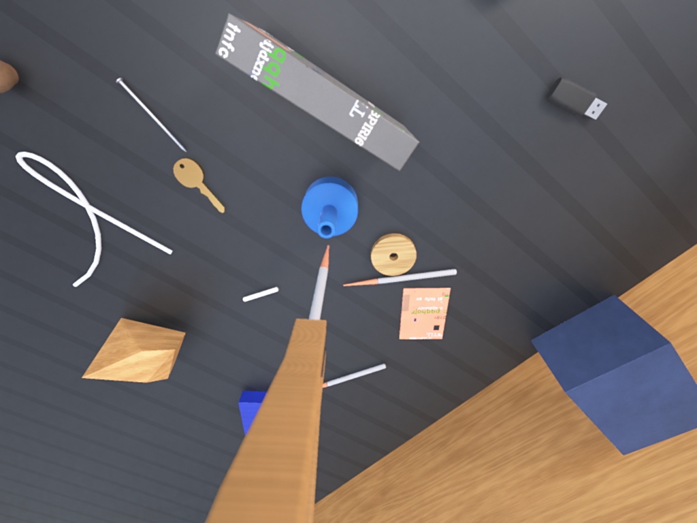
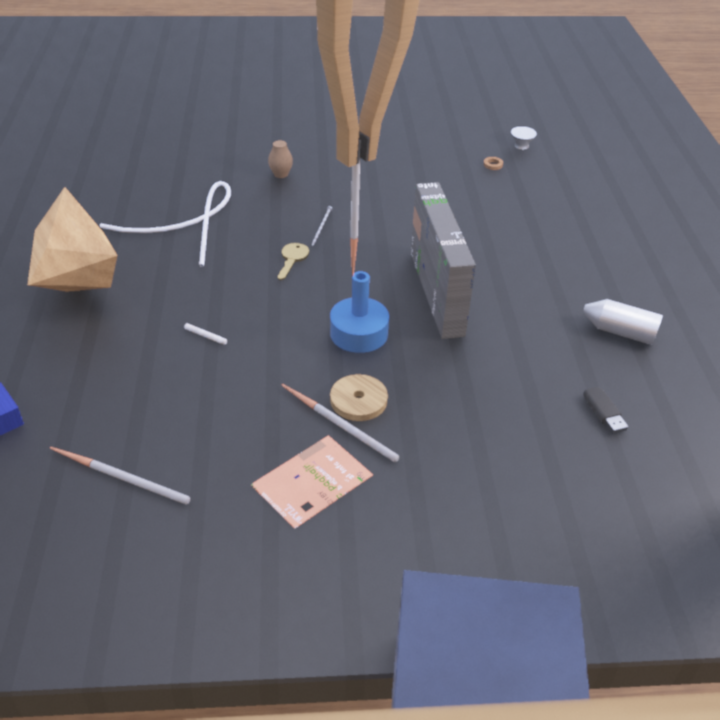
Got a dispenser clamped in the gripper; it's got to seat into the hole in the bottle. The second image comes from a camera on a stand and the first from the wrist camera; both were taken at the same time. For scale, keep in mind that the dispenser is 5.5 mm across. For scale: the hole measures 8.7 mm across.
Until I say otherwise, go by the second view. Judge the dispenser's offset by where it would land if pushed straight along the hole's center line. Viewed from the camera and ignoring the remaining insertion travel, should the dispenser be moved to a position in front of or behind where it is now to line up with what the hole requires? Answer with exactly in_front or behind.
behind
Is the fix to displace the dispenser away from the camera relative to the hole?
Yes
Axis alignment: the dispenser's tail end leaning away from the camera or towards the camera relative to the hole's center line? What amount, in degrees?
1° away
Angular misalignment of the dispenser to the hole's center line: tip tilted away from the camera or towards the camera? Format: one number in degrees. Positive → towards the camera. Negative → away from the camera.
1
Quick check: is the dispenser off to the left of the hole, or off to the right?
It's off to the left.
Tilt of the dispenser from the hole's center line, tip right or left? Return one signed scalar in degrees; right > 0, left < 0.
0
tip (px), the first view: (328, 245)
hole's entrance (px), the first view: (326, 230)
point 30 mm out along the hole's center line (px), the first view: (322, 249)
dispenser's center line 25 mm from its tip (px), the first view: (325, 262)
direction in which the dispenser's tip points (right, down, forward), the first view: [0.03, -0.48, 0.87]
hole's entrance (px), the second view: (360, 276)
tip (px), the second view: (352, 276)
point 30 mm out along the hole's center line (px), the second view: (361, 244)
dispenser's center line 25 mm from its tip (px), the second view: (353, 249)
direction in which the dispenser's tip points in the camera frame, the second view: [-0.03, 0.75, 0.66]
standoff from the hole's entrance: 6.1 mm
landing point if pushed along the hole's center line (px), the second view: (352, 282)
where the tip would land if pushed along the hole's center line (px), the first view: (328, 242)
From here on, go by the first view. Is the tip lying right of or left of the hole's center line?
right
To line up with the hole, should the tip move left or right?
left
